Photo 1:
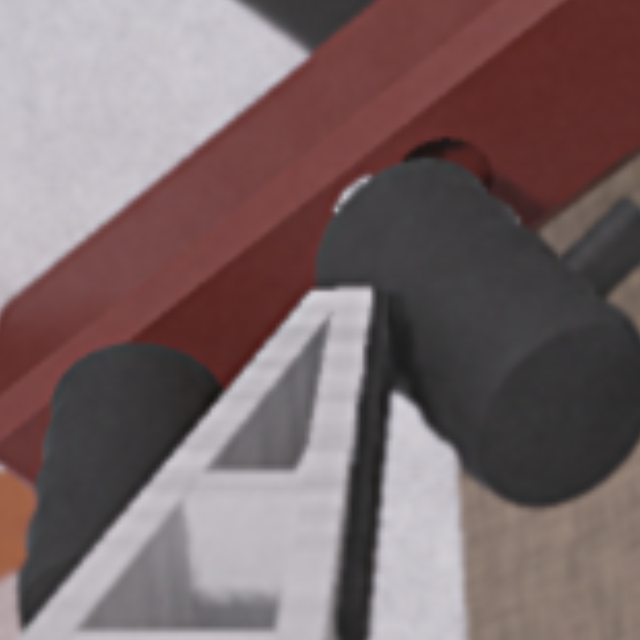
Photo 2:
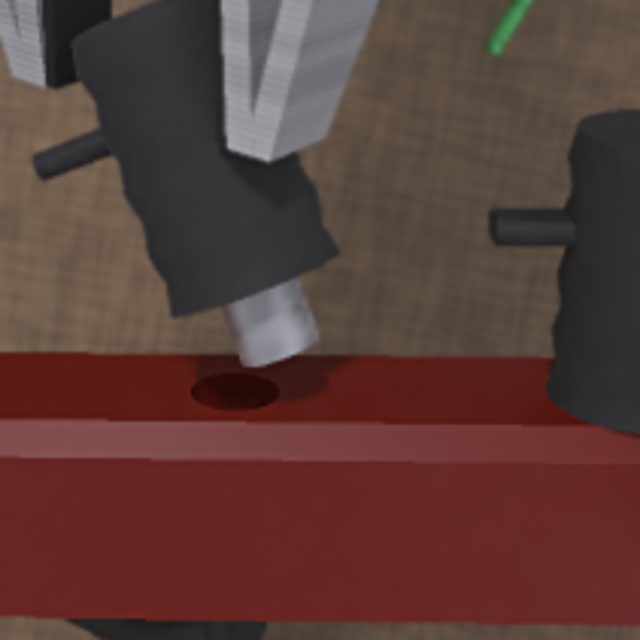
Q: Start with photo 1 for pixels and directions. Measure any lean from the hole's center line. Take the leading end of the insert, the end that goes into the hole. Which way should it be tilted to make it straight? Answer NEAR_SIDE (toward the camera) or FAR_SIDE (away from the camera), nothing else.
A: NEAR_SIDE
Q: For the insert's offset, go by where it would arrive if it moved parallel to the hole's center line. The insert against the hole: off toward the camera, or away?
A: toward the camera
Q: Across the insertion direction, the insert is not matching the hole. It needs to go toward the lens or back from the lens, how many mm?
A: Back from the lens, 1 mm.
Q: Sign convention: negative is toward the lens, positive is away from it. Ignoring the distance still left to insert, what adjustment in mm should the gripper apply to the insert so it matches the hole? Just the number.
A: 1
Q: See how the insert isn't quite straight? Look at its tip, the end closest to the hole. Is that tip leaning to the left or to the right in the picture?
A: Left
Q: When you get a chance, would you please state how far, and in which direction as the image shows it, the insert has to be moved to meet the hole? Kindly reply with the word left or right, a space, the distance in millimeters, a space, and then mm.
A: right 5 mm
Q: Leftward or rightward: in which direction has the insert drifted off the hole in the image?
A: Leftward
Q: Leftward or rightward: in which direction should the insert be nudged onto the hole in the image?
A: Rightward
